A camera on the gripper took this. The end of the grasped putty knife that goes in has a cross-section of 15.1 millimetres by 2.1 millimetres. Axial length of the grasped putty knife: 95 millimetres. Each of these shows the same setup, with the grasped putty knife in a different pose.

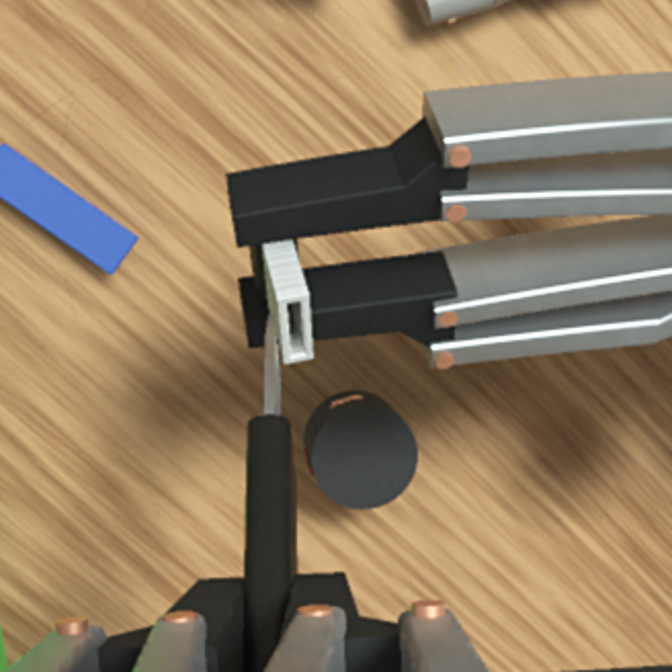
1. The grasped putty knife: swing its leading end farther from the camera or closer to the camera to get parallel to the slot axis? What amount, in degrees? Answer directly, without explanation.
2 degrees closer

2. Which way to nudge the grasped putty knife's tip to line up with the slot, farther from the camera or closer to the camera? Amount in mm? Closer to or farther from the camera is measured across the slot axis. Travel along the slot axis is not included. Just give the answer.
2.0 mm farther

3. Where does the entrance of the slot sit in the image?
(296, 330)

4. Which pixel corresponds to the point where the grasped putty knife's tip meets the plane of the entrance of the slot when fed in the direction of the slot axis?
(272, 330)

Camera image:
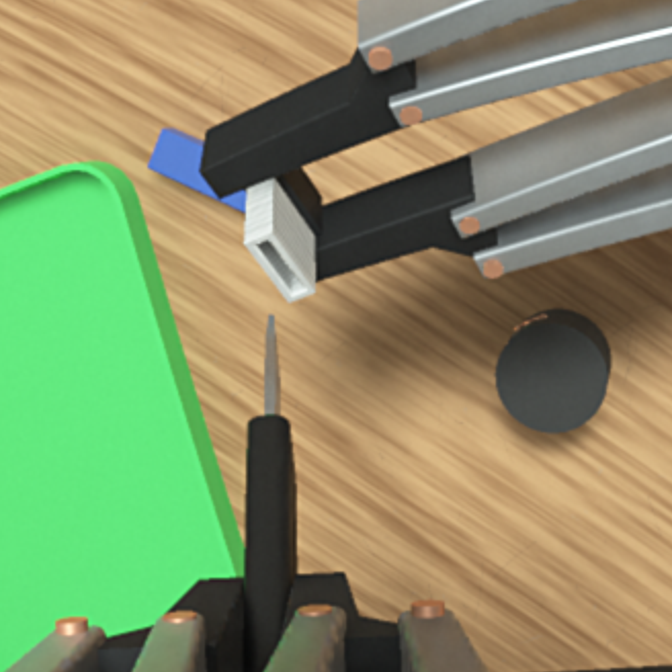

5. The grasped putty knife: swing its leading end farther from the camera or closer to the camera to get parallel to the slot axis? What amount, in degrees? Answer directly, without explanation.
0 degrees

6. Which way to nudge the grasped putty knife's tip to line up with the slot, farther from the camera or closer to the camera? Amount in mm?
9.1 mm closer

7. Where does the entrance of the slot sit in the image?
(280, 268)

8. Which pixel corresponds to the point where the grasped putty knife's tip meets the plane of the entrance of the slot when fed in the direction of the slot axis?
(274, 299)

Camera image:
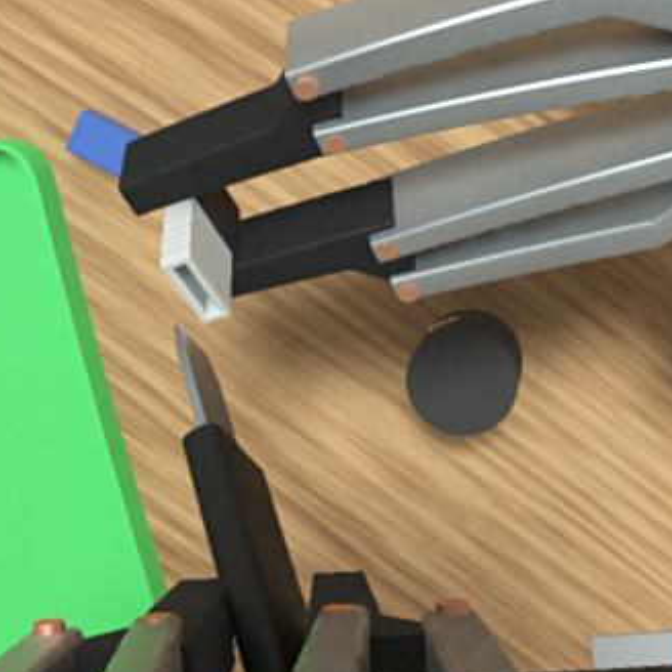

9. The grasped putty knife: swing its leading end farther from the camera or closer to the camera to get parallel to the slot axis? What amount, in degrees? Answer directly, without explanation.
3 degrees closer

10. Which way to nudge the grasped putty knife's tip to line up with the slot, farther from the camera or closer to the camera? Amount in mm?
5.7 mm closer

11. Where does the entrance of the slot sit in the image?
(196, 291)

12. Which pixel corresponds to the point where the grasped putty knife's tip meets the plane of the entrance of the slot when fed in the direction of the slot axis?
(192, 310)

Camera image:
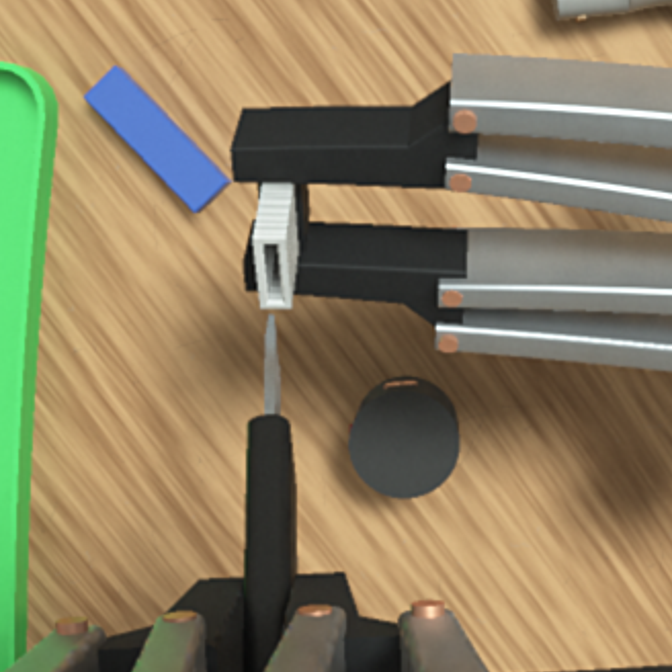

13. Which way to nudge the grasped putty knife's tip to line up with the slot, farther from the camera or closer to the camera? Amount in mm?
12.2 mm closer

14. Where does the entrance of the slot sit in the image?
(272, 274)

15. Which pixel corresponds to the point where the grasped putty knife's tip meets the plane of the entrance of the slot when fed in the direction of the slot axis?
(276, 317)

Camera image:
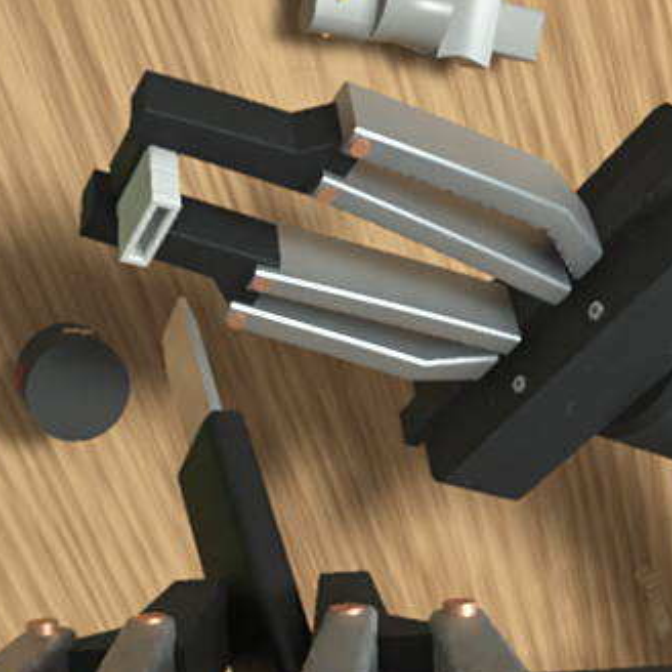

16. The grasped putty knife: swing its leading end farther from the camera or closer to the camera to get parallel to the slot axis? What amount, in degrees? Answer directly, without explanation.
4 degrees farther

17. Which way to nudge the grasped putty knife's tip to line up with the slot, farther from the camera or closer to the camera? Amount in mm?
2.3 mm farther

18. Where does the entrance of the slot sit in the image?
(149, 234)

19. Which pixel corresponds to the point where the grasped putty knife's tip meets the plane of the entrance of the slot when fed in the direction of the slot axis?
(165, 225)

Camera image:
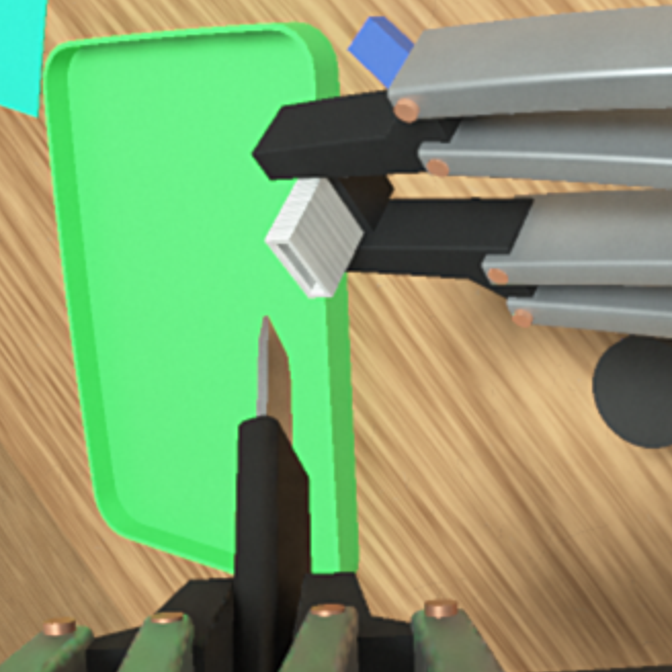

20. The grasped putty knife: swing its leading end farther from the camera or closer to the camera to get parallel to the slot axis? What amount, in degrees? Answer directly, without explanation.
20 degrees closer

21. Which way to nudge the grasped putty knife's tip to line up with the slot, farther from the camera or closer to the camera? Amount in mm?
1.8 mm closer

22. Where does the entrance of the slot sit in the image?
(299, 269)

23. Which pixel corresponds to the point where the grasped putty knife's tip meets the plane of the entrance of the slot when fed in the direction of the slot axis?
(305, 277)

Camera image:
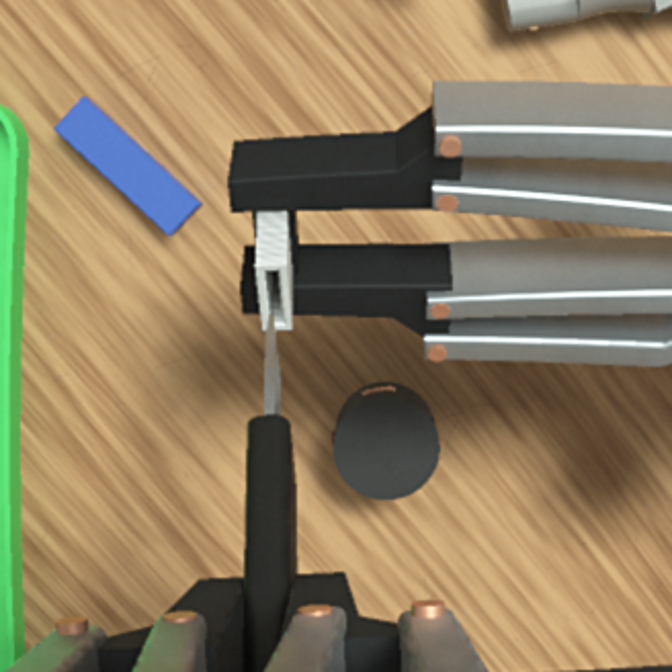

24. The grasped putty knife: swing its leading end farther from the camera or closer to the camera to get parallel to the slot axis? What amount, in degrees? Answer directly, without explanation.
0 degrees

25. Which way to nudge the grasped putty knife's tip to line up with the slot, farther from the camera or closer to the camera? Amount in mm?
0.0 mm

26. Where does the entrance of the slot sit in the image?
(274, 298)

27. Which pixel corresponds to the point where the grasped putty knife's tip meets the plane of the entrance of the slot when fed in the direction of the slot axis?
(274, 298)
